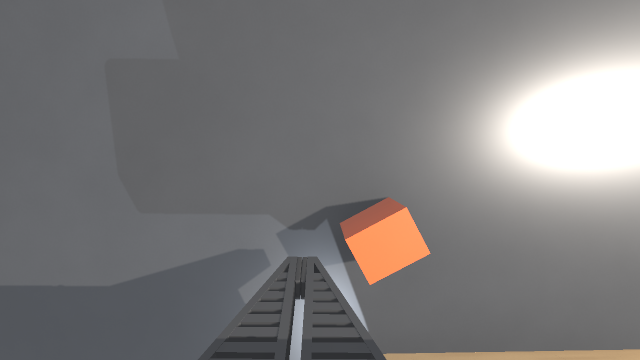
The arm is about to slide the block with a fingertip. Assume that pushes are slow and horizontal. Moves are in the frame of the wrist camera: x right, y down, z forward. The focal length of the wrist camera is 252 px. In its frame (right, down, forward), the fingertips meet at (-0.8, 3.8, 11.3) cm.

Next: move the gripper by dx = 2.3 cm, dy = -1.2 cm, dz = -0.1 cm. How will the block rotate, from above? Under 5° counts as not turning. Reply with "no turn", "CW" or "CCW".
CW
